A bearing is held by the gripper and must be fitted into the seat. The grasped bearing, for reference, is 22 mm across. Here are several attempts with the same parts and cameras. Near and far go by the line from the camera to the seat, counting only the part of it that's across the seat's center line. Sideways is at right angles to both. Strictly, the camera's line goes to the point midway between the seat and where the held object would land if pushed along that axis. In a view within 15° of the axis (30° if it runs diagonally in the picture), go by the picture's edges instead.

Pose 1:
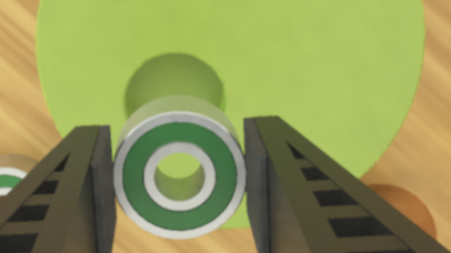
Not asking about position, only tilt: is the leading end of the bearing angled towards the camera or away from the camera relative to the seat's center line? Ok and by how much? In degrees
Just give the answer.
0 degrees
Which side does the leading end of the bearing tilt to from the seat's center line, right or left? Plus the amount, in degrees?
0 degrees
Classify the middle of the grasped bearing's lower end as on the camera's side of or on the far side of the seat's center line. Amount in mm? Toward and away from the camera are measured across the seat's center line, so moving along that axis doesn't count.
0 mm
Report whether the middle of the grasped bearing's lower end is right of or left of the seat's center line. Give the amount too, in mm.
0 mm
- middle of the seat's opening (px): (175, 103)
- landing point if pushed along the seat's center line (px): (175, 103)

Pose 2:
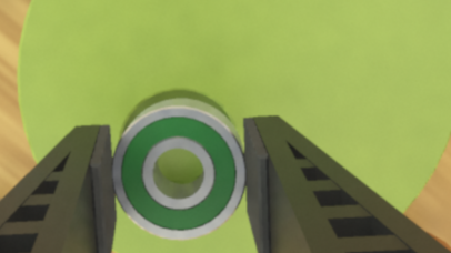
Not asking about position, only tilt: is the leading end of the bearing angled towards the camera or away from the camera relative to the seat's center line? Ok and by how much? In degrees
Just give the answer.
away, 9 degrees
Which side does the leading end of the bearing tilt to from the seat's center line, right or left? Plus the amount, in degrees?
right, 5 degrees
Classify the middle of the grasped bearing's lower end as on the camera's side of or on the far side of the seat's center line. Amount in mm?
camera's side, 2 mm
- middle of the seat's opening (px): (178, 146)
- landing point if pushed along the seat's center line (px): (178, 137)

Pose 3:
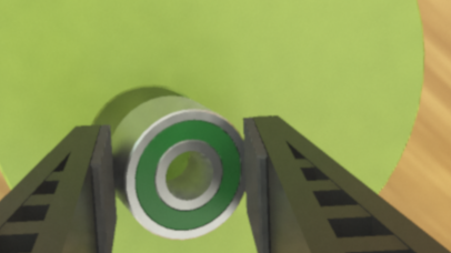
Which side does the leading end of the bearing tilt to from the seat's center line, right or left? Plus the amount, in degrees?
left, 10 degrees
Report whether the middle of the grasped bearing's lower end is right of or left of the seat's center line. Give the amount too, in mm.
right, 2 mm
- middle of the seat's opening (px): (149, 145)
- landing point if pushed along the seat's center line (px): (159, 141)

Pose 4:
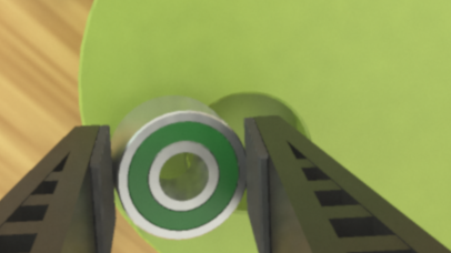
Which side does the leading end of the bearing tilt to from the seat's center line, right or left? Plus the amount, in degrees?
left, 10 degrees
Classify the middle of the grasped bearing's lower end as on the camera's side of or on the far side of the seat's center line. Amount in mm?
camera's side, 5 mm
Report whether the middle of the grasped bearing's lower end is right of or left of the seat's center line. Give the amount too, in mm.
left, 13 mm
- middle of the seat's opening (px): (248, 154)
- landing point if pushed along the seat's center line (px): (168, 148)

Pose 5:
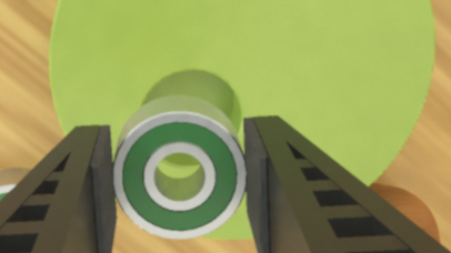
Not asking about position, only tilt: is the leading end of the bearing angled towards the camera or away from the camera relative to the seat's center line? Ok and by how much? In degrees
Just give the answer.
away, 5 degrees
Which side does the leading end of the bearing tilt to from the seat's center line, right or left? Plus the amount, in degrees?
right, 4 degrees
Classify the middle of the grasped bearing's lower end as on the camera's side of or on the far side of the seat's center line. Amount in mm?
camera's side, 7 mm
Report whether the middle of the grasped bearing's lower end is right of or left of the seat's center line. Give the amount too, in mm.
left, 5 mm
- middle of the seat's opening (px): (191, 119)
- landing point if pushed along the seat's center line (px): (161, 97)

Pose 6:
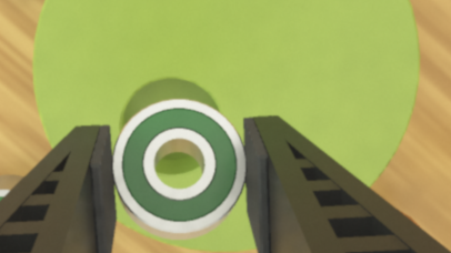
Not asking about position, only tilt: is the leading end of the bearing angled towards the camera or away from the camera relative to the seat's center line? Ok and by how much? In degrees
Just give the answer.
away, 31 degrees
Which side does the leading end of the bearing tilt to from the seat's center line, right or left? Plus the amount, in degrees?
left, 1 degree
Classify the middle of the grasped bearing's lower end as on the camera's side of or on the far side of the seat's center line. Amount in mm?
camera's side, 2 mm
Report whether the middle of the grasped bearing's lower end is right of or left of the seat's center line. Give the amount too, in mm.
right, 1 mm
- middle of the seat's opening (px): (171, 127)
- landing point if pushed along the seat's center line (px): (175, 117)

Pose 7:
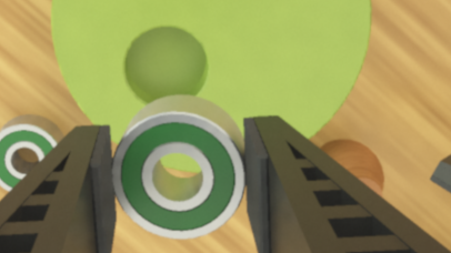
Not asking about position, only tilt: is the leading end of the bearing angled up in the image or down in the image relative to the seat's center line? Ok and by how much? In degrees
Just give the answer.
up, 1 degree
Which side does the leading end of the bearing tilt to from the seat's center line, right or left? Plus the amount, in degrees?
right, 7 degrees
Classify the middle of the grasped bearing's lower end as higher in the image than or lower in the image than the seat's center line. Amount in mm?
0 mm
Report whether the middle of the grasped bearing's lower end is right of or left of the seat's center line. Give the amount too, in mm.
right, 3 mm
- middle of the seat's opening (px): (166, 68)
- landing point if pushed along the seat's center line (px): (176, 66)

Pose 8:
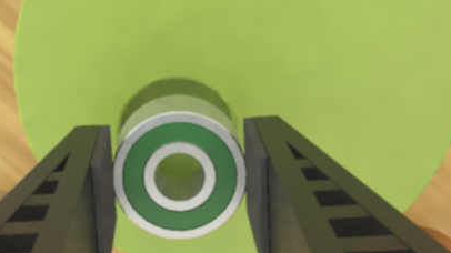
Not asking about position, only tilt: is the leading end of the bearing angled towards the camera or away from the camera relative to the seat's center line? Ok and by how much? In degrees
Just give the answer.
0 degrees
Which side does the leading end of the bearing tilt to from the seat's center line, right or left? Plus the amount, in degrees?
0 degrees
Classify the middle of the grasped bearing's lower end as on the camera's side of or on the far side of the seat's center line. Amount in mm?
0 mm
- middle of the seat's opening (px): (177, 136)
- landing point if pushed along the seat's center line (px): (177, 137)
